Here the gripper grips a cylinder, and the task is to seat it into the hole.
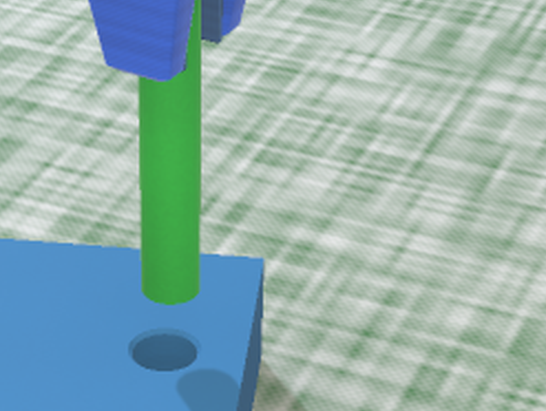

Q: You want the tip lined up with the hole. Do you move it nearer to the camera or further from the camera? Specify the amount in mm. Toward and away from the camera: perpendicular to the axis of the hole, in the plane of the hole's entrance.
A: Nearer, 3 mm
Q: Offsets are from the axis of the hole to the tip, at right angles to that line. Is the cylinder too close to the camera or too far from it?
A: Too far
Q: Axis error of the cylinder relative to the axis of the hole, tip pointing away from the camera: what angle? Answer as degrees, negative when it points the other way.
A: 0
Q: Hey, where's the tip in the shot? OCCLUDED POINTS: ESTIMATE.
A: [170, 287]
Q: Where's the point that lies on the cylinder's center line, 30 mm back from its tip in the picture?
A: [169, 119]
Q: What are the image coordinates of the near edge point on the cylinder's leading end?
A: [170, 304]
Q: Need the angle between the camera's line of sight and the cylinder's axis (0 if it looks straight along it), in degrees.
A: 56°
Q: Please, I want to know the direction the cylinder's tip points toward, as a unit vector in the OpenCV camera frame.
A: [-0.01, 0.84, 0.55]
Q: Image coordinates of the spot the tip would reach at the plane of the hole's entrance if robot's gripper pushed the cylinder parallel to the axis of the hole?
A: [170, 338]
